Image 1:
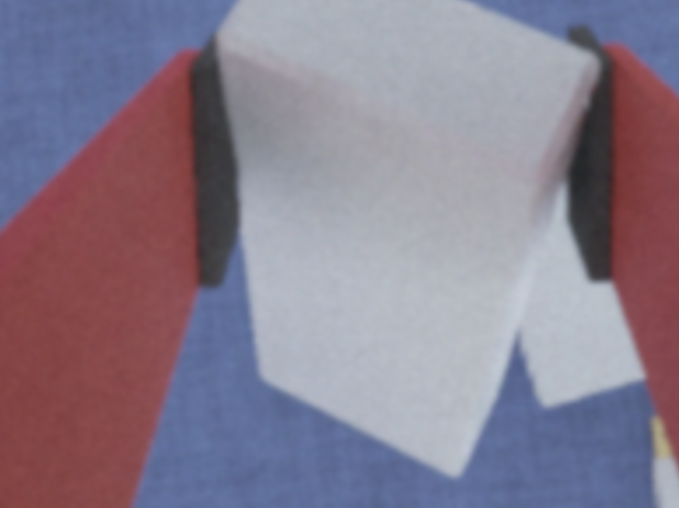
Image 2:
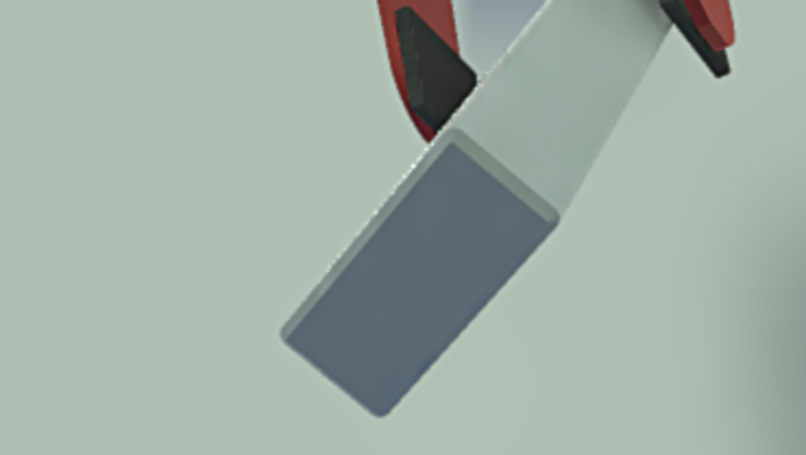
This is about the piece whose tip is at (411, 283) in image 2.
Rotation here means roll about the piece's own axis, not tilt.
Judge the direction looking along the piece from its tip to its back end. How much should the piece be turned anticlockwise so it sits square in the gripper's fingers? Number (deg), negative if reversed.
-27
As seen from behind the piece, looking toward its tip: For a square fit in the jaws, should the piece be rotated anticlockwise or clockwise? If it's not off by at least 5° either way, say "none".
anticlockwise
